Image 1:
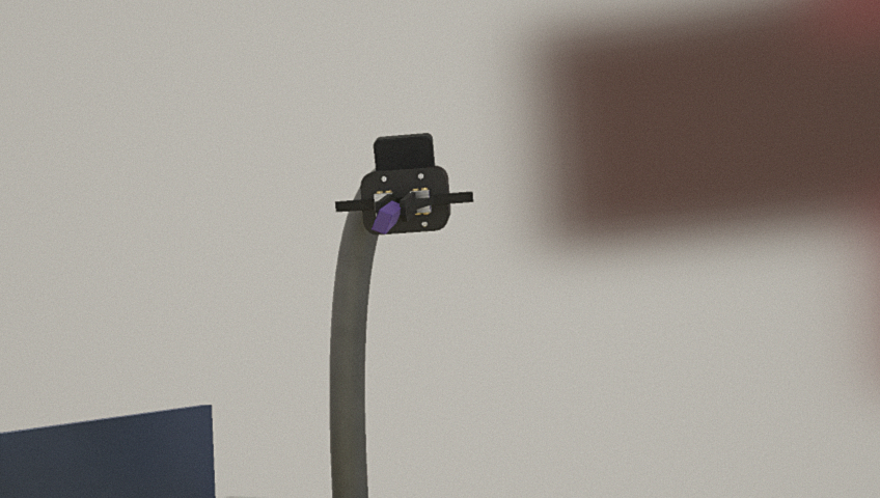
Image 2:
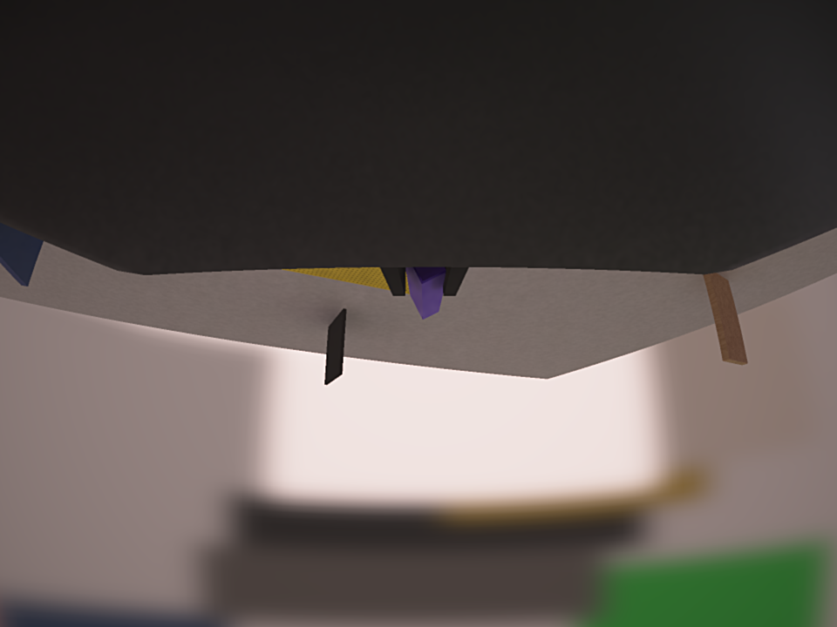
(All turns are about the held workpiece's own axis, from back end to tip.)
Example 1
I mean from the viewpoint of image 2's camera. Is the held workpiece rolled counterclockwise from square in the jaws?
yes

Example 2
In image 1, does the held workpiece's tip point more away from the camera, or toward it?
toward

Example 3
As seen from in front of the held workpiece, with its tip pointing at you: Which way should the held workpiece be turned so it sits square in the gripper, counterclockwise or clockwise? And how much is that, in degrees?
27° counterclockwise

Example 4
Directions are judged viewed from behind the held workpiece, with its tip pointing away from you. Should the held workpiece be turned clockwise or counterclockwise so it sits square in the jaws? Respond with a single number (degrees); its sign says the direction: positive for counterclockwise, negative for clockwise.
-27

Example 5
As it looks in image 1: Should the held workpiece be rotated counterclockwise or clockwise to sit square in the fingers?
counterclockwise
